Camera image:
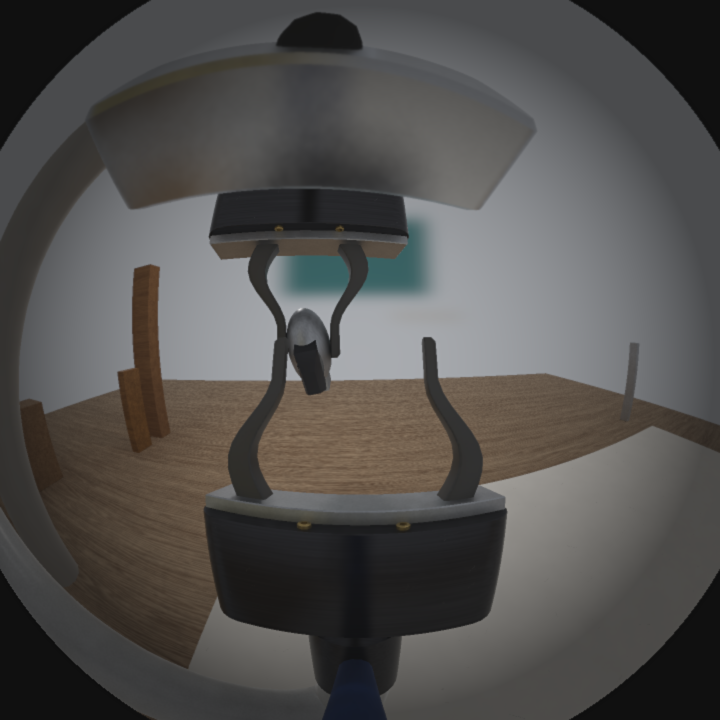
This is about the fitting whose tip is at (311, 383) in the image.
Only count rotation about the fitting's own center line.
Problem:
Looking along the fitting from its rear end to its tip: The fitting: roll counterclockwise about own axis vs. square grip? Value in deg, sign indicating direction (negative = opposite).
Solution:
-12
